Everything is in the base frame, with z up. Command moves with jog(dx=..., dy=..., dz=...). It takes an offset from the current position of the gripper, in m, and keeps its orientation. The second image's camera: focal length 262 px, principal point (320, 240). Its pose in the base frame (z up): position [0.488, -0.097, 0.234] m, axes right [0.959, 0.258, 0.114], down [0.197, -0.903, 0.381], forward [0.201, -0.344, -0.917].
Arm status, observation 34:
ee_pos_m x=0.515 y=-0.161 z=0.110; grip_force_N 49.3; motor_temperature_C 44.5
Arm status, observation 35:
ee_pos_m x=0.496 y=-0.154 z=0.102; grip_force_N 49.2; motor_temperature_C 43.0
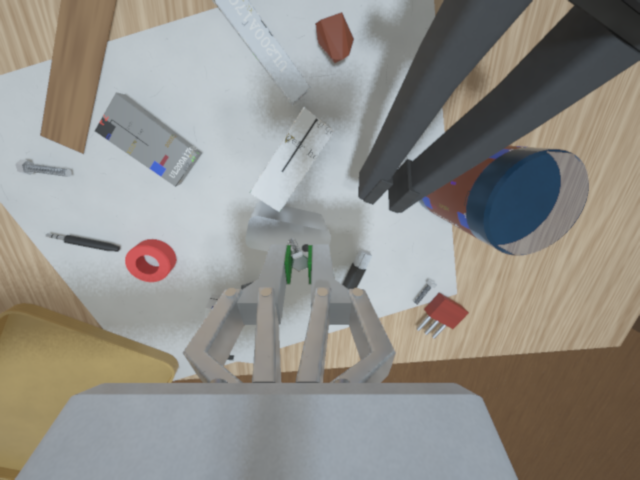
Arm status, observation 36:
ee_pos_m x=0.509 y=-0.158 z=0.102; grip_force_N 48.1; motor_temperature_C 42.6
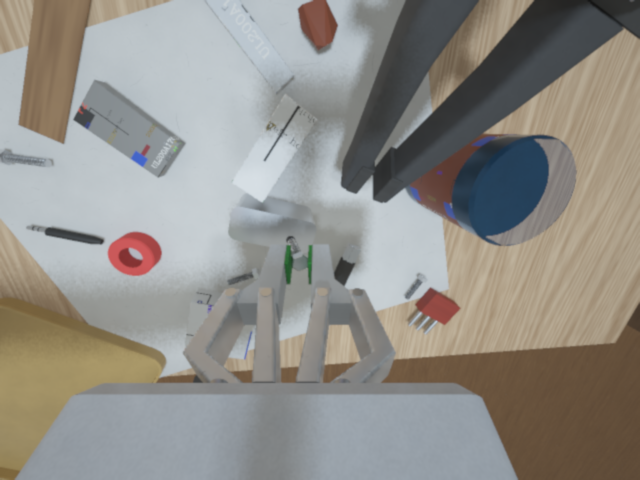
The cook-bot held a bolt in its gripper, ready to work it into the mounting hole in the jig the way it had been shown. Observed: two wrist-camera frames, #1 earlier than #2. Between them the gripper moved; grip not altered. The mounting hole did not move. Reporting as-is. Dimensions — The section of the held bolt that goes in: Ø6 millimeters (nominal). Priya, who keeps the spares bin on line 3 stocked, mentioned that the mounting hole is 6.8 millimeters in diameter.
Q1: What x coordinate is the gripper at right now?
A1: 0.509 m
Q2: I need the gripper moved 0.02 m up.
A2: jog(dx=0.000, dy=0.000, dz=0.020)
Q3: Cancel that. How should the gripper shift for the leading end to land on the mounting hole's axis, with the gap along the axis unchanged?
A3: jog(dx=0.001, dy=-0.007, dz=0.000)
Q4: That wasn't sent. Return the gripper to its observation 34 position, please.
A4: jog(dx=0.006, dy=-0.003, dz=0.008)
